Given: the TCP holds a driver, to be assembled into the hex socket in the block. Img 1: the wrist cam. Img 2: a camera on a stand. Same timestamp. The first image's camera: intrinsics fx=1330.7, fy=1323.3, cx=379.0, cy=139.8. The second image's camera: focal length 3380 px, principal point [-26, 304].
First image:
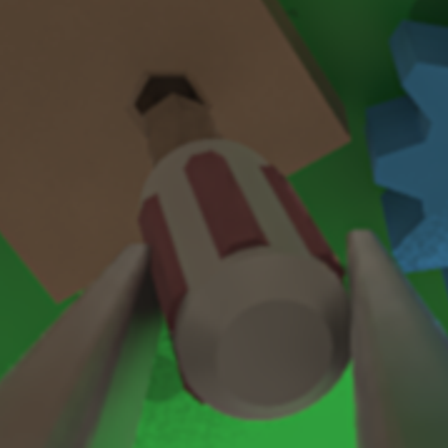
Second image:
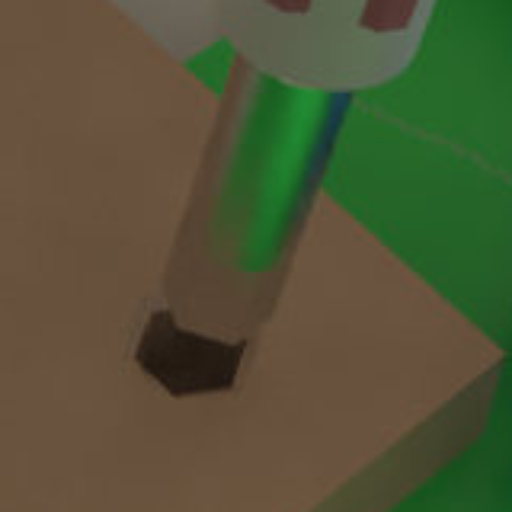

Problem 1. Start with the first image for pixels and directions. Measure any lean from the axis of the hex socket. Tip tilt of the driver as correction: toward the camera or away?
As correction, the tip should be tilted 8° toward the camera.
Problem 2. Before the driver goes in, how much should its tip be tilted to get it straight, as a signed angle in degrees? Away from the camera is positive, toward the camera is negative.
-8°
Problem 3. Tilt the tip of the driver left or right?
Right
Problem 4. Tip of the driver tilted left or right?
Left
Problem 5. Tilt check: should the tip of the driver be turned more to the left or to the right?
right
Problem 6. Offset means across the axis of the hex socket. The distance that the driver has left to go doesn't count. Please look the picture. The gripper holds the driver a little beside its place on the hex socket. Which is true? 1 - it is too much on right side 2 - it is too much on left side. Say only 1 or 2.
1
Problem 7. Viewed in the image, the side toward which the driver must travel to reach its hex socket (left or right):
Left
